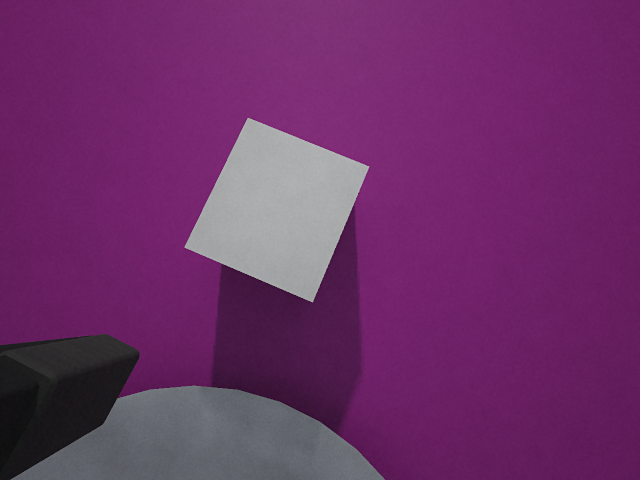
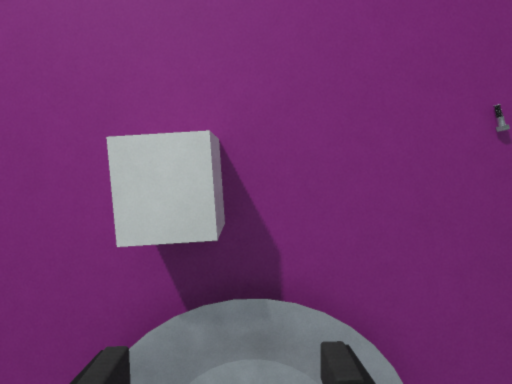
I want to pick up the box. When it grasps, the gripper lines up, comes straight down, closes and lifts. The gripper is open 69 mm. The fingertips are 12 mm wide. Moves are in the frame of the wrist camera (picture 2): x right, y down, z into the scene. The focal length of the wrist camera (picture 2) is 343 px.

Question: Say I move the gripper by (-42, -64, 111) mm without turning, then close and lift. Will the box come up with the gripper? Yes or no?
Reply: Yes

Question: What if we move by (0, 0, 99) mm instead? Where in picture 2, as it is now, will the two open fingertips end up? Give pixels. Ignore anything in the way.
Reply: (186, 288) and (291, 286)

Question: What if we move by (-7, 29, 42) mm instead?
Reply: (146, 381) and (288, 378)
